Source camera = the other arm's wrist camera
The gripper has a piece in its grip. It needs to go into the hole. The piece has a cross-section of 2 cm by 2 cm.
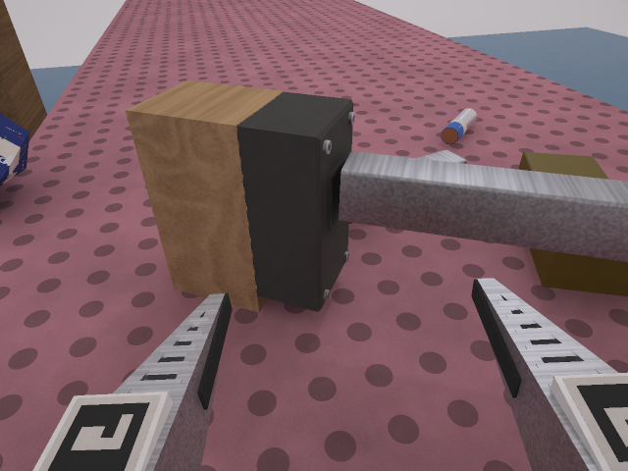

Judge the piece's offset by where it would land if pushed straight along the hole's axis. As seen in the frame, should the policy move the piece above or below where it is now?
Below
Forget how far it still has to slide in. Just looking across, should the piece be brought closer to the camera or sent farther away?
farther away
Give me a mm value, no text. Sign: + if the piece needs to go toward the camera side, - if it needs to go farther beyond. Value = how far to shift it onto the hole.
-8.7
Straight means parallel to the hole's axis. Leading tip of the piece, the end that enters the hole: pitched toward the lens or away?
Toward the lens
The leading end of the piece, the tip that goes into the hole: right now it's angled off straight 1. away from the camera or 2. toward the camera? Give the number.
2
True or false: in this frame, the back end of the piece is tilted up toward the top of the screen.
True
